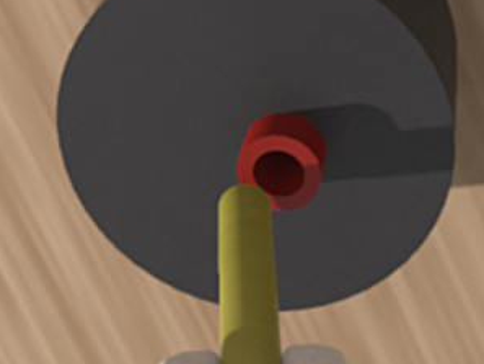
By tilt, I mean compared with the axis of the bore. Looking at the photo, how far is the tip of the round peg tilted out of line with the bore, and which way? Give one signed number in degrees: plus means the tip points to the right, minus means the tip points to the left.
-11°
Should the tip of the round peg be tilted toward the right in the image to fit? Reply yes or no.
yes
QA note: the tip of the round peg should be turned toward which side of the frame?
Right
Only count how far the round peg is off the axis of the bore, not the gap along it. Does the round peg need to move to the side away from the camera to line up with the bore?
No
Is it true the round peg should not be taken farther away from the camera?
Yes
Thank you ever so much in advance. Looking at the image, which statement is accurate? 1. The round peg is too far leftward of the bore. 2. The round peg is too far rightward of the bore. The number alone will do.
1
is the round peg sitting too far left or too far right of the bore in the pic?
too far left
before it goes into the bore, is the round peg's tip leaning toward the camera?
no
